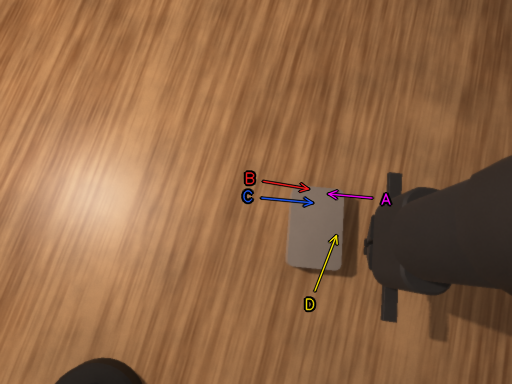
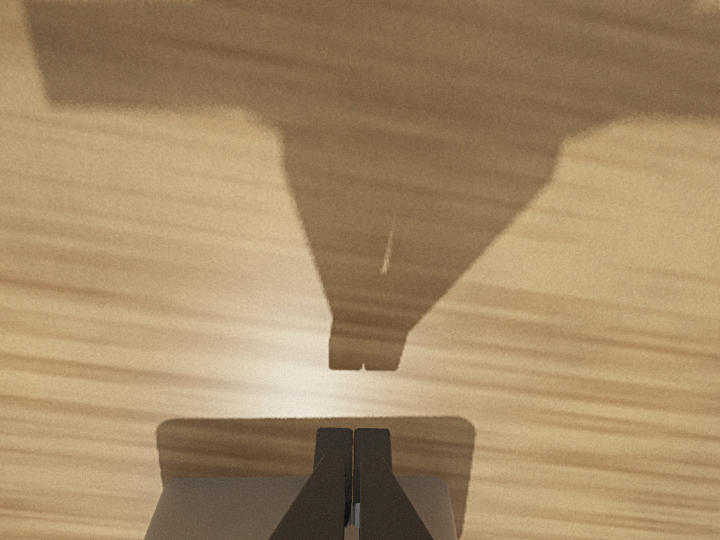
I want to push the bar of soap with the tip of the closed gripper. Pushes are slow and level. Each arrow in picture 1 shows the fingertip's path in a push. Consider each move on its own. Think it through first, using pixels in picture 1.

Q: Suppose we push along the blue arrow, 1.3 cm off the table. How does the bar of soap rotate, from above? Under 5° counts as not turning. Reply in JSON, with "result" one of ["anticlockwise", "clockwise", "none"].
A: Center of mass: (314, 227)
Path: (261, 198) to (312, 202)
Looking along the push, its line passes 2.5 cm left of the center of mass.
Pushing on the left turns it clockwise.
Answer: {"result": "clockwise"}

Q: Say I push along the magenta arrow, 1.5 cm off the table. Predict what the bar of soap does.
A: Center of mass: (314, 227)
Path: (372, 198) to (328, 194)
Looking along the push, its line passes 3.6 cm right of the center of mass.
Pushing on the right turns it counterclockwise.
Answer: It slides, and turns counterclockwise by about 15° (seen from above).

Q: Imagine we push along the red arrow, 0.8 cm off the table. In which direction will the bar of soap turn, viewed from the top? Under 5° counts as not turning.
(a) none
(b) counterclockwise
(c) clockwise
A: Center of mass: (314, 227)
Path: (263, 181) to (308, 188)
Looking along the push, its line passes 4.0 cm left of the center of mass.
Pushing on the left turns it clockwise.
Answer: c
